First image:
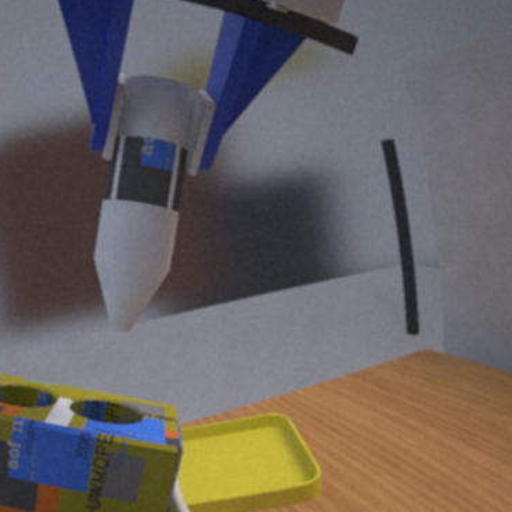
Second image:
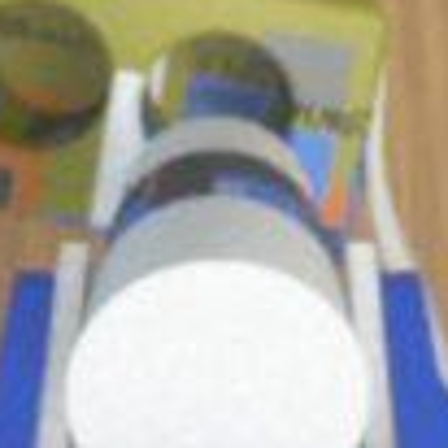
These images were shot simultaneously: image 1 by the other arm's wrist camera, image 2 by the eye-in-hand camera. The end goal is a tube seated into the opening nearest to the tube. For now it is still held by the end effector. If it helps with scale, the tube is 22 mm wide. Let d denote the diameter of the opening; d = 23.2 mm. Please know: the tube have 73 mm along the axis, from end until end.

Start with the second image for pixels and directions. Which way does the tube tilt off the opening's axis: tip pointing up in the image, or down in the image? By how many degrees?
0°

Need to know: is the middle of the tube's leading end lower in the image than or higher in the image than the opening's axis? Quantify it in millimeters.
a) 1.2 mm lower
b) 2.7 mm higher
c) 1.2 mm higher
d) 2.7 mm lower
d

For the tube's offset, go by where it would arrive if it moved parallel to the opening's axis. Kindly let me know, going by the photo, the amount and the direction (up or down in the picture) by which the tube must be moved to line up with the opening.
Up, 2.7 mm
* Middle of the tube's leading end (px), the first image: (120, 330)
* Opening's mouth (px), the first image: (106, 409)
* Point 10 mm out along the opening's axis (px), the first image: (111, 379)
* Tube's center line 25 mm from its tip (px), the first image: (134, 246)
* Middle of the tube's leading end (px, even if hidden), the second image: (215, 169)
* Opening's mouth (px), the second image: (216, 111)
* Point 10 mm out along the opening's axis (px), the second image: (216, 125)
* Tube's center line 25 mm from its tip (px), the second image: (215, 222)
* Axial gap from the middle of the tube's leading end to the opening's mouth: 25.8 mm
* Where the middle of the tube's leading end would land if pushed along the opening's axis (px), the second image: (214, 129)
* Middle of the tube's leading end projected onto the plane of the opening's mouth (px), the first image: (106, 412)
